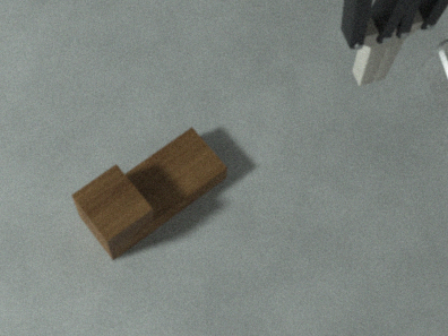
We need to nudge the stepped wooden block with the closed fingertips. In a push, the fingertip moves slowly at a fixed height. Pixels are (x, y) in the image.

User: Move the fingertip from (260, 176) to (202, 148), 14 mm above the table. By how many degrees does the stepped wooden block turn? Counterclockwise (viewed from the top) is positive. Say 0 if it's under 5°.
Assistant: 17
